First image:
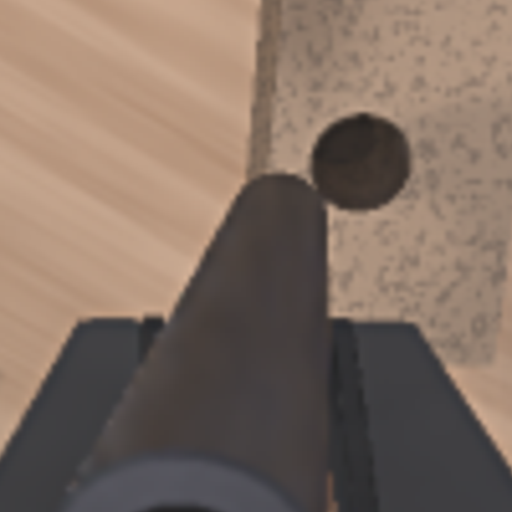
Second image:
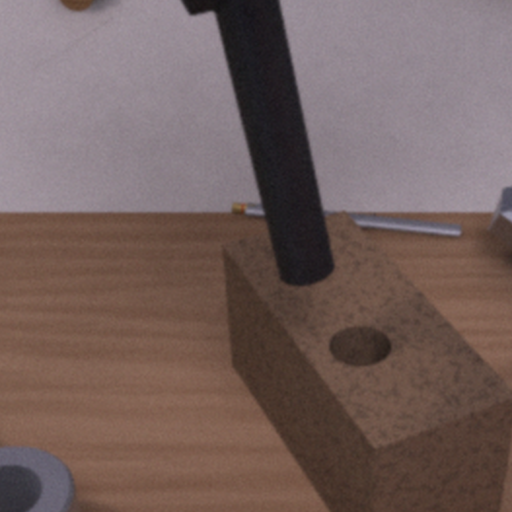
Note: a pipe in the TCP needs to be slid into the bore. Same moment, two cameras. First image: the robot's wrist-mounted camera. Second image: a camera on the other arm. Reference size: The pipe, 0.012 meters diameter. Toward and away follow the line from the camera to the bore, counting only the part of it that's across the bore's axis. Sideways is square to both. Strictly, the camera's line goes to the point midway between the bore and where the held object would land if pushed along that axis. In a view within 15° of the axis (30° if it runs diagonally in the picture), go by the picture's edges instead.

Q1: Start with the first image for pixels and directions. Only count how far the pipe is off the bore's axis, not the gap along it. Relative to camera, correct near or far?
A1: Far
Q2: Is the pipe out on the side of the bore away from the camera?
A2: No
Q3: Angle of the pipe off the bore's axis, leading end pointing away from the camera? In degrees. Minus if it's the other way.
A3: 11
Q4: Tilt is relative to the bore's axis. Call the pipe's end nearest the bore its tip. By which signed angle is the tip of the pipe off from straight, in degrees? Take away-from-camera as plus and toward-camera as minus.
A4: +11°
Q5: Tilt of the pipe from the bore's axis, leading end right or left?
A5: right
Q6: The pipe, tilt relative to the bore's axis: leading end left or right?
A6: right
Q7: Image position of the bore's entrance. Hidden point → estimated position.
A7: (361, 163)
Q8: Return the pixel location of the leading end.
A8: (278, 220)
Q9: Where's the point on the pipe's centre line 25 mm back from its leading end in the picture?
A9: (269, 256)
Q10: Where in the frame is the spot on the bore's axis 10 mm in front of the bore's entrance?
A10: (371, 182)
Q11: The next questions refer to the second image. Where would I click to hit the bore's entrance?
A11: (360, 345)
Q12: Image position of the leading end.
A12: (306, 270)
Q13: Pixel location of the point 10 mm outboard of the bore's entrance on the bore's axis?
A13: (360, 312)
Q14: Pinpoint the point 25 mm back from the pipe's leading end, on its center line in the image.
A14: (282, 164)
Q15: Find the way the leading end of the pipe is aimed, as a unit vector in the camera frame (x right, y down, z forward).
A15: [0.18, 0.77, 0.61]
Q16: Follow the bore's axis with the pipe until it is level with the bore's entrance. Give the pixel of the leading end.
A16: (308, 365)
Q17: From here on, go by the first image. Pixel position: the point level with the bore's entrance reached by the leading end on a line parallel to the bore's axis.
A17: (264, 163)
